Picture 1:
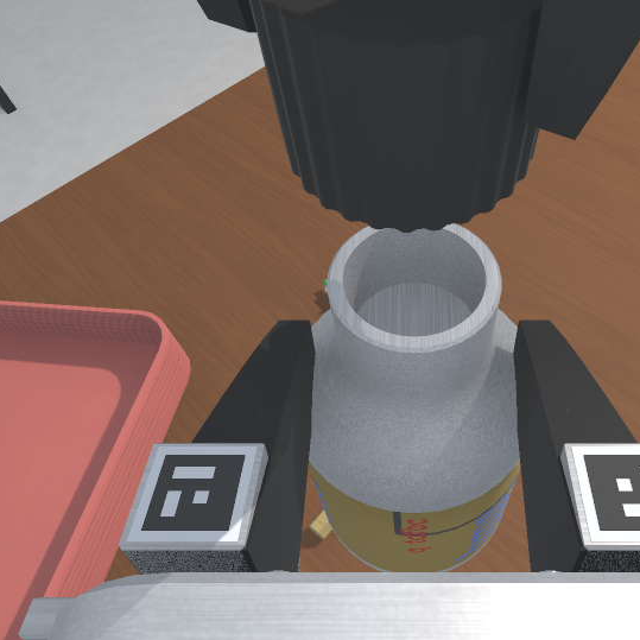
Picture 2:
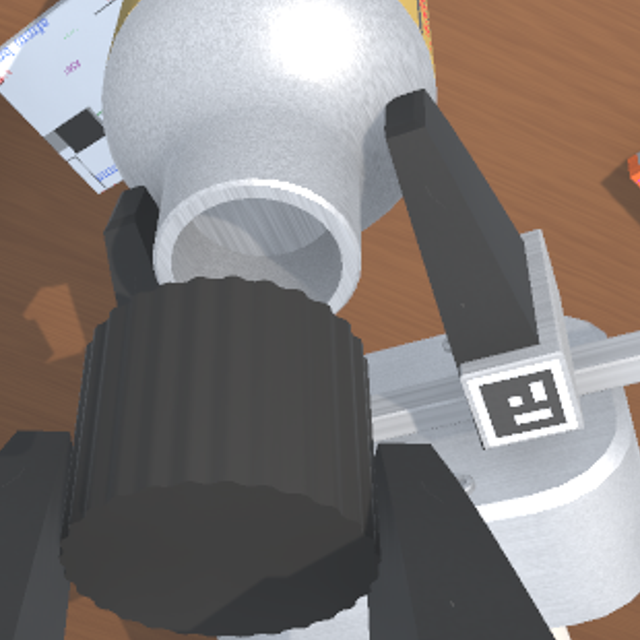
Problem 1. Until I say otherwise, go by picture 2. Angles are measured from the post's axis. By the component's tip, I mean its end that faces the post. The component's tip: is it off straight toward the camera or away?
Toward, by 5°.
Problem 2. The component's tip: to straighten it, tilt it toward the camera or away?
Away, by 5°.
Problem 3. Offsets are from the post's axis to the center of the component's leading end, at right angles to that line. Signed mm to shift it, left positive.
-3.2 mm
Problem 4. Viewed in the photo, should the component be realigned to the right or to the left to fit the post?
Right
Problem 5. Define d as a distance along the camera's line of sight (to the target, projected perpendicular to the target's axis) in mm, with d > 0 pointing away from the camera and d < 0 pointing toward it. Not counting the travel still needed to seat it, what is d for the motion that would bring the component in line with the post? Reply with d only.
4.9
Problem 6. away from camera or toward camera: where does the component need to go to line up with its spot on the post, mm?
away from camera, 4.9 mm
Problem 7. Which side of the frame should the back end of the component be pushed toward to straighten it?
Left
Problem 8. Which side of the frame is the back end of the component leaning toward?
Right
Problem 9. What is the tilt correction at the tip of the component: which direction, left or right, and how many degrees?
Right, 2°
